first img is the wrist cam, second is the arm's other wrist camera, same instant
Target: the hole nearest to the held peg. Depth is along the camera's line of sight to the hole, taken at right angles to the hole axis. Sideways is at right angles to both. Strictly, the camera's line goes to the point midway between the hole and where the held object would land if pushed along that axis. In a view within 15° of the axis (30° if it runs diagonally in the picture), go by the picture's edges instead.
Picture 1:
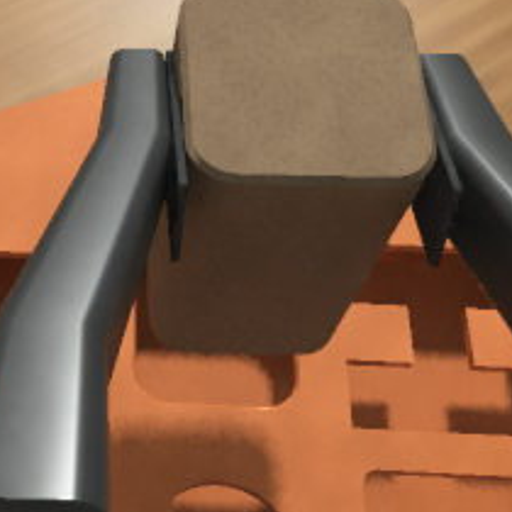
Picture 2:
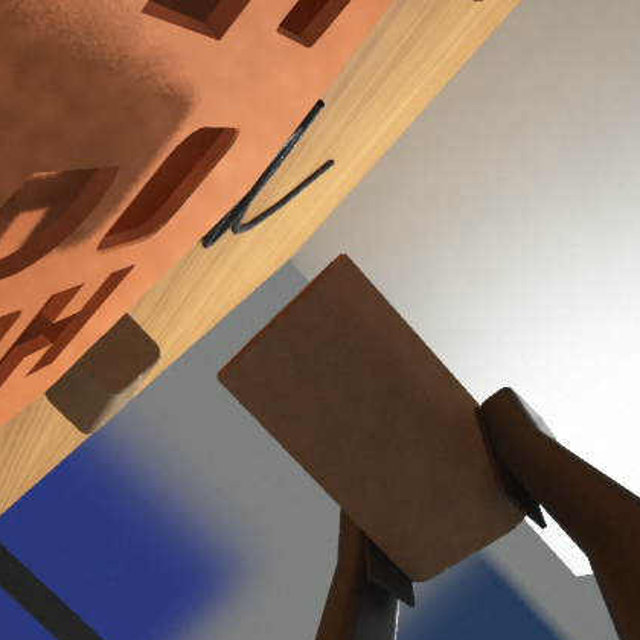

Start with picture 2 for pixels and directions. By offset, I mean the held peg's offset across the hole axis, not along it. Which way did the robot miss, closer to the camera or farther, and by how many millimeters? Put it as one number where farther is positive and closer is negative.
-1.3 mm

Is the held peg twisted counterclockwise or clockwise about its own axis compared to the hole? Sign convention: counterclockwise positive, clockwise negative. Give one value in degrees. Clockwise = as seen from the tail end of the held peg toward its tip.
2

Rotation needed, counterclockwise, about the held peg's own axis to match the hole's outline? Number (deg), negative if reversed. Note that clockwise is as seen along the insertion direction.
-2

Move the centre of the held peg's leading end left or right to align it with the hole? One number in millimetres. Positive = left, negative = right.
-0.4

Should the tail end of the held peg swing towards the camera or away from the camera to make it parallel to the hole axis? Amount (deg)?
towards, 1°
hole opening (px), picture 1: (214, 324)
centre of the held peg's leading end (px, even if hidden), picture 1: (236, 268)
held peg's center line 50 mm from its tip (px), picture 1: (289, 113)
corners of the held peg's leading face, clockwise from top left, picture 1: (149, 191), (312, 194), (331, 352), (154, 348)
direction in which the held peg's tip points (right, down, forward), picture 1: [0.00, 0.55, 0.83]
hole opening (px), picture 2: (170, 190)
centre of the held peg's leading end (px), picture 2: (279, 312)
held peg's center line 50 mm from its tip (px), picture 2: (442, 487)
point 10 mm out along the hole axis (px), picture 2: (206, 229)
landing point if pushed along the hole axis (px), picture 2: (167, 190)
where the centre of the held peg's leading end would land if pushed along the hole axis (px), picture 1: (214, 331)
